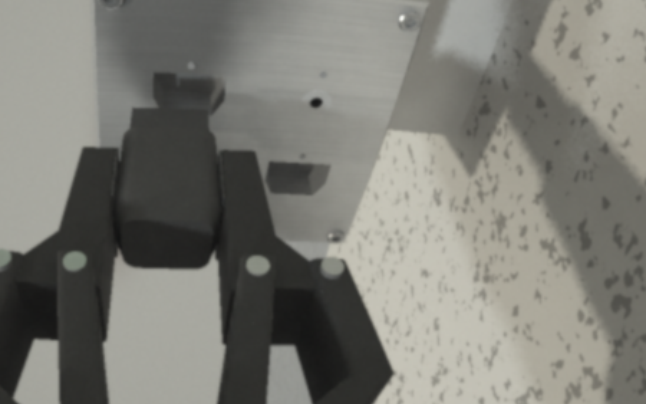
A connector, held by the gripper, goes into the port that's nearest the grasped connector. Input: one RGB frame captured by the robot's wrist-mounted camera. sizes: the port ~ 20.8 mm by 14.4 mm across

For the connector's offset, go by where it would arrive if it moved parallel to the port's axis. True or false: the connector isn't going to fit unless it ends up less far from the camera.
True
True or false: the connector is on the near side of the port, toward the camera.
False
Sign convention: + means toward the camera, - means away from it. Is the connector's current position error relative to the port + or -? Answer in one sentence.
The error is -.
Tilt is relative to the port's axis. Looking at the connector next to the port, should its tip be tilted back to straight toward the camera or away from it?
Its tip should be tilted back toward the camera.
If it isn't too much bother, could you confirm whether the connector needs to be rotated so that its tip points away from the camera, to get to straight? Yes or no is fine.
No
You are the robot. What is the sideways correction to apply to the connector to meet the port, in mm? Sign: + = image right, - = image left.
+5 mm
